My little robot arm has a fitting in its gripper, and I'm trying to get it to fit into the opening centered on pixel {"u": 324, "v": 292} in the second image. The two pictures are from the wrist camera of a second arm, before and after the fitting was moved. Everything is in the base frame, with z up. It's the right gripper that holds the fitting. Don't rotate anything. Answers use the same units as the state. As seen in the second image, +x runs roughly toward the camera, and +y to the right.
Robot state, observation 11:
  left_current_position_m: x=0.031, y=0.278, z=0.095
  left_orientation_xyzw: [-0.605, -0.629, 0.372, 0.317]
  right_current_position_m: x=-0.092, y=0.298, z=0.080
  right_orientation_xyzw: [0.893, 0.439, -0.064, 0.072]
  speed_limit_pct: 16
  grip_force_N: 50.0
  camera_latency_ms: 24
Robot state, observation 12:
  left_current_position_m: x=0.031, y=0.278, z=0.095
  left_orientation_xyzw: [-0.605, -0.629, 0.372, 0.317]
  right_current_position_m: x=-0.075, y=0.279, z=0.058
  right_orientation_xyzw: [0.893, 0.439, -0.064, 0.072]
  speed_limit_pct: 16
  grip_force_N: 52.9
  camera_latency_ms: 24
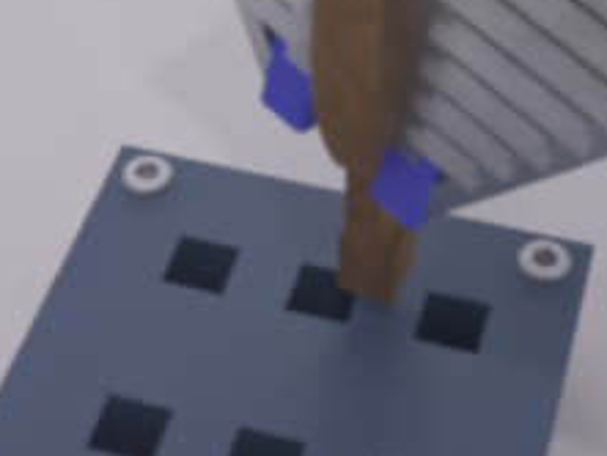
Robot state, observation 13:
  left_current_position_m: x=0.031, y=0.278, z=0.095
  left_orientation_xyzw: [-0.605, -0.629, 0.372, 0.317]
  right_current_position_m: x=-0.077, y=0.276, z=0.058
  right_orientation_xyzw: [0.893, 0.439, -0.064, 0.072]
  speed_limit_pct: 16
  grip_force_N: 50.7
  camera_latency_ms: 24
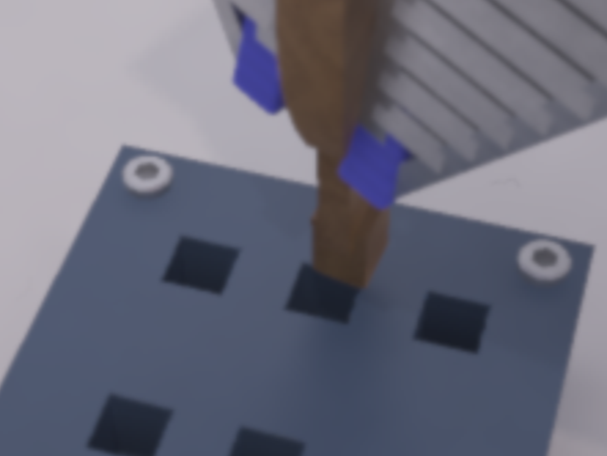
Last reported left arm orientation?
[-0.605, -0.629, 0.372, 0.317]
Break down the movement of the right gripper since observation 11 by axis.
x=0.015, y=-0.022, z=-0.022
